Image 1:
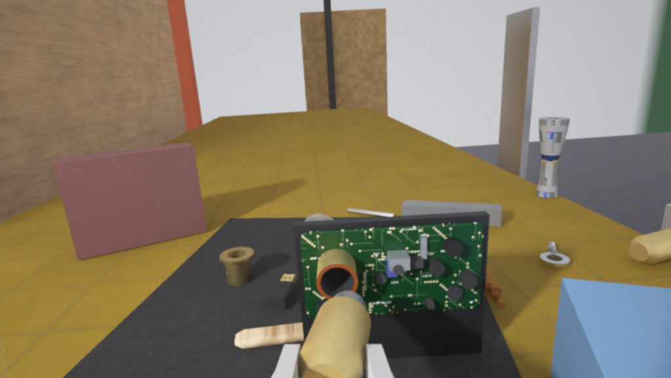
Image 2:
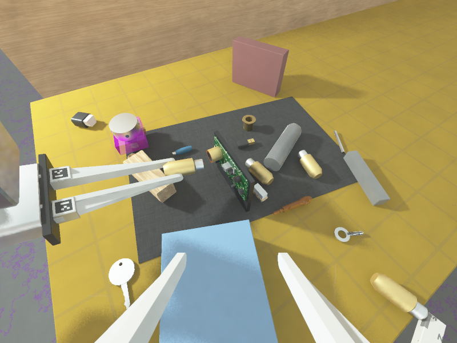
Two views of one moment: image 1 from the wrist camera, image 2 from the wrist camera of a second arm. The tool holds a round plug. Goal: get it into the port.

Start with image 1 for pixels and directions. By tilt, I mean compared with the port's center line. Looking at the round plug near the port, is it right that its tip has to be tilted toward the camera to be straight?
Yes
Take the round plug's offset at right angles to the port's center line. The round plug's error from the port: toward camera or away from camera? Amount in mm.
Away from camera, 5 mm.
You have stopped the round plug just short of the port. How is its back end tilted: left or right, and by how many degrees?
Left, 11°
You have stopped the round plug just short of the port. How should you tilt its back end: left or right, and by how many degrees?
Right, 11°
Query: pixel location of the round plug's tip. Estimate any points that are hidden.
[349, 304]
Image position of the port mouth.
[337, 282]
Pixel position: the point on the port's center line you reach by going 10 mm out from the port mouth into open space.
[337, 295]
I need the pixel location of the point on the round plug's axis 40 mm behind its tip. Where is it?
[330, 363]
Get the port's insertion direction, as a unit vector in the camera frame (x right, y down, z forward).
[-0.01, -0.28, 0.96]
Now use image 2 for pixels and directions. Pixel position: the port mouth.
[209, 156]
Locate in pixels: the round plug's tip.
[204, 164]
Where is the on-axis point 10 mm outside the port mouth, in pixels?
[202, 159]
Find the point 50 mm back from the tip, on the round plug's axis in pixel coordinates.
[164, 170]
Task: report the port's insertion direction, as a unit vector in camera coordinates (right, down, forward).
[0.87, -0.39, 0.29]
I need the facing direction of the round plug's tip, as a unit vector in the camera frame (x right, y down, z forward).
[0.94, -0.19, 0.28]
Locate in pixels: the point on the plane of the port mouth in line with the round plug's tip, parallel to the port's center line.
[211, 161]
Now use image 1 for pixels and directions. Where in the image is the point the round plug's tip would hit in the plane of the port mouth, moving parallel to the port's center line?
[347, 291]
